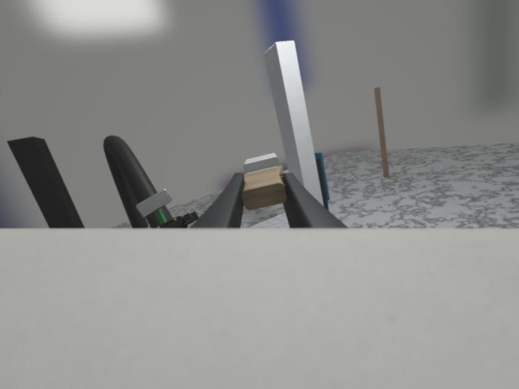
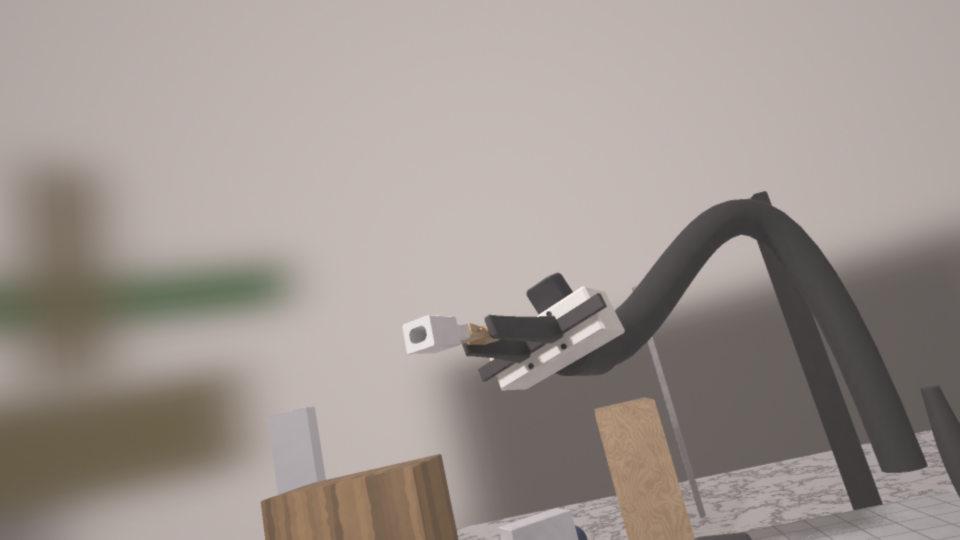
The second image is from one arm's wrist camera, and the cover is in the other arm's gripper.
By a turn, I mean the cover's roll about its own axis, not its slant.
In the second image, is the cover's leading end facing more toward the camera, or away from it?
toward
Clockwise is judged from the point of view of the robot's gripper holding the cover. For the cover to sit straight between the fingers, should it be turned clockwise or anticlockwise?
clockwise
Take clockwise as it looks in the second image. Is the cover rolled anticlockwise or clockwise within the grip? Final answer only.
clockwise
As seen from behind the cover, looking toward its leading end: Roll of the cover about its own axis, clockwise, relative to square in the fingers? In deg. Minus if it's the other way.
-13.5
